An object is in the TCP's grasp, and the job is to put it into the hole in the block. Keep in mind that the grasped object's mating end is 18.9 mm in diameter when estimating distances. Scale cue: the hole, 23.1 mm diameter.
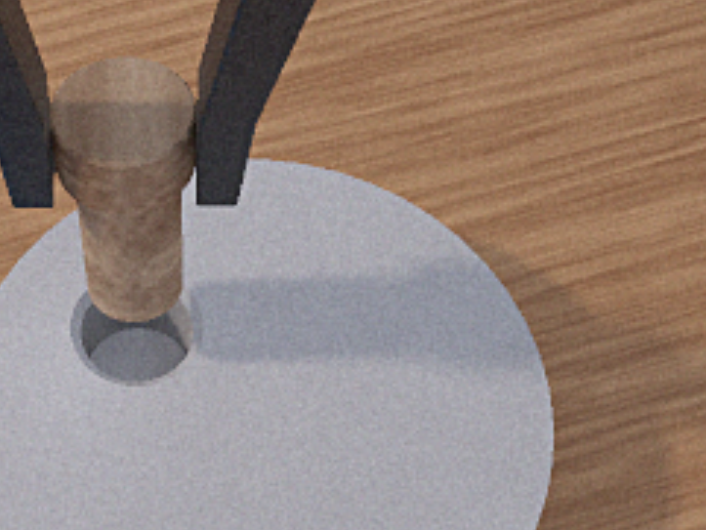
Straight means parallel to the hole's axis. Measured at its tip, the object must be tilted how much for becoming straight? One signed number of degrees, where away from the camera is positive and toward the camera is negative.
+5.4°

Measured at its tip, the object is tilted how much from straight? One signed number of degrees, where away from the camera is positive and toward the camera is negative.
-5.4°

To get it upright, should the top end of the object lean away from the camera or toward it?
toward

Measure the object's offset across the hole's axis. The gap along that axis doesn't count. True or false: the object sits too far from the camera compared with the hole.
True
